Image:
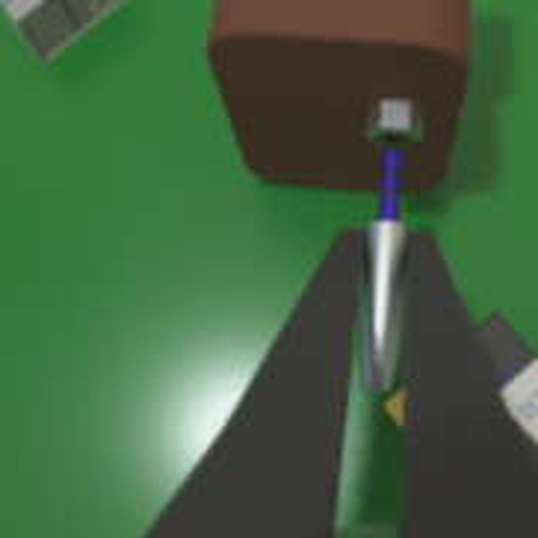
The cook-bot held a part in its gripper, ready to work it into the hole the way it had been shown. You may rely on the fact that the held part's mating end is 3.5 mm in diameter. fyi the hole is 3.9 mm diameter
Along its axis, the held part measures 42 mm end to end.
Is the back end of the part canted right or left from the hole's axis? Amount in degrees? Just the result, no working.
0°
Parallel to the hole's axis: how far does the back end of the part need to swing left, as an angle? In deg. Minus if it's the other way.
0
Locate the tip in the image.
x=392, y=151
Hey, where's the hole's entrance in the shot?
x=393, y=139
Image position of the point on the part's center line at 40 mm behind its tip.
x=377, y=380
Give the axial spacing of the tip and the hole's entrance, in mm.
2.3 mm
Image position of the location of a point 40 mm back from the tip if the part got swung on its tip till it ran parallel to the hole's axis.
x=377, y=380
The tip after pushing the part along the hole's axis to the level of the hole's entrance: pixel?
x=393, y=139
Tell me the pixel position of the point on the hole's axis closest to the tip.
x=392, y=151
